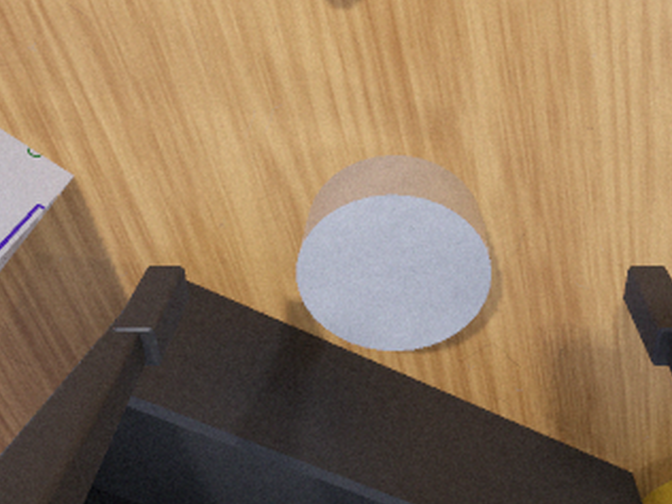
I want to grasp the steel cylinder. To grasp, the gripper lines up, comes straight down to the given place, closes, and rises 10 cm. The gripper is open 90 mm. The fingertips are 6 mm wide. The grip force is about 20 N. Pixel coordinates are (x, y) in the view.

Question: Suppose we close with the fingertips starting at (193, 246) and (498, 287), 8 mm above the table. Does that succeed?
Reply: Yes.
